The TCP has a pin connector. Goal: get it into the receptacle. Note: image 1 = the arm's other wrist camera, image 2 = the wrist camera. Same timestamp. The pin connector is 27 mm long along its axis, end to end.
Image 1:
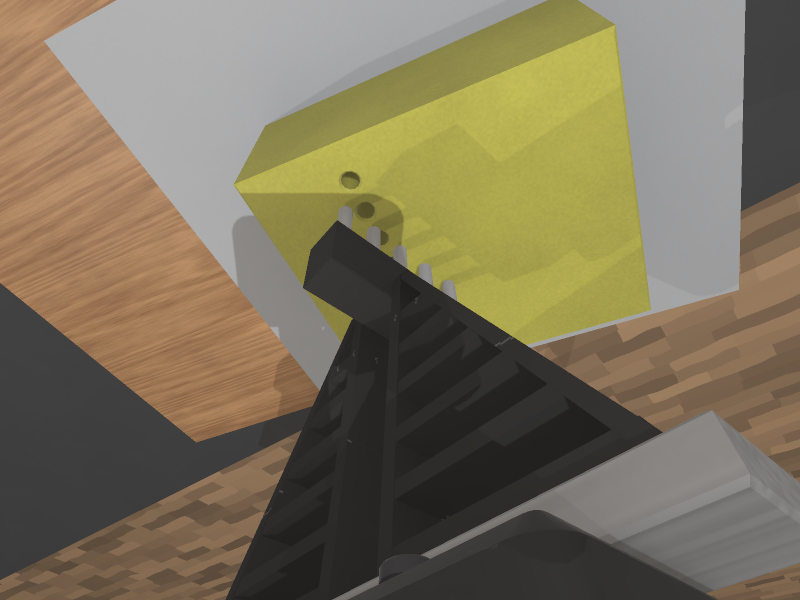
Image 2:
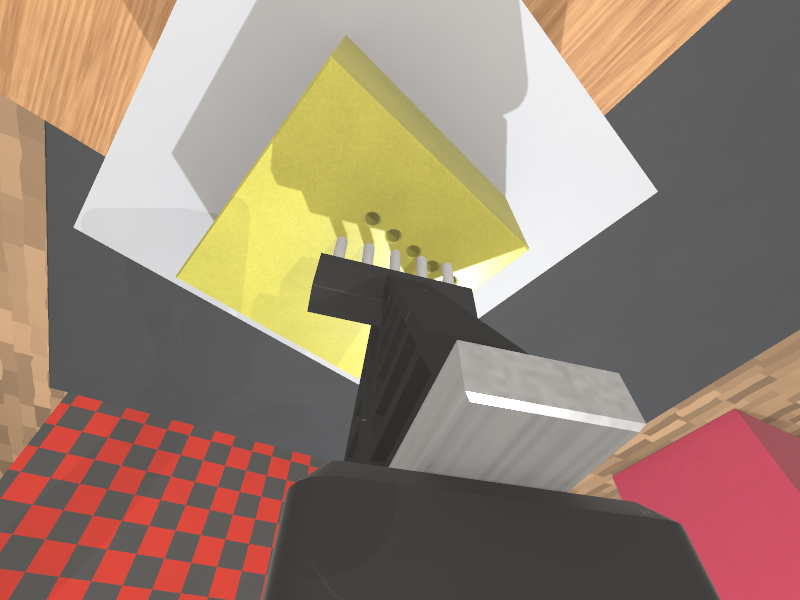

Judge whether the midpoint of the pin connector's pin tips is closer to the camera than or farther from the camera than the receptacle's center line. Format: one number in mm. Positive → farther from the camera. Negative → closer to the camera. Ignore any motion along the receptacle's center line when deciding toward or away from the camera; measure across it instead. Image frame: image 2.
-0.4

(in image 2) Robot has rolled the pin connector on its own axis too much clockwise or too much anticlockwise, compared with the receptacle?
anticlockwise

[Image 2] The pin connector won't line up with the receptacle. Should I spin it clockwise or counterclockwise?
Spin it 27° clockwise.

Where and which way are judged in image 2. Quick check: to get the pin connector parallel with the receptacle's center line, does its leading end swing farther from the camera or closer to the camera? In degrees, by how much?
1° farther
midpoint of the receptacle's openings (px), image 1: (380, 239)
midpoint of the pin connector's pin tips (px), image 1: (399, 250)
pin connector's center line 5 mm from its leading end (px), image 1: (400, 262)
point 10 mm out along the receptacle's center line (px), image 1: (379, 263)
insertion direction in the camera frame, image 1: [0.00, -0.64, 0.77]
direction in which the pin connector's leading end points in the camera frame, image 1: [-0.02, -0.63, 0.77]
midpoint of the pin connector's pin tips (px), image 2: (395, 254)
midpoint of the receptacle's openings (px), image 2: (413, 252)
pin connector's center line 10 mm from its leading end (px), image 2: (394, 274)
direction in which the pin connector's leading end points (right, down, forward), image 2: [0.01, -0.65, 0.76]
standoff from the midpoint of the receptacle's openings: 1.3 mm
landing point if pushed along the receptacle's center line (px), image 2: (395, 251)
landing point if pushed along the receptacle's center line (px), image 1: (399, 247)

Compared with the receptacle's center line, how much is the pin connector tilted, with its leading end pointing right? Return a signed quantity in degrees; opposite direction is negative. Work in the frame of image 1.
-1
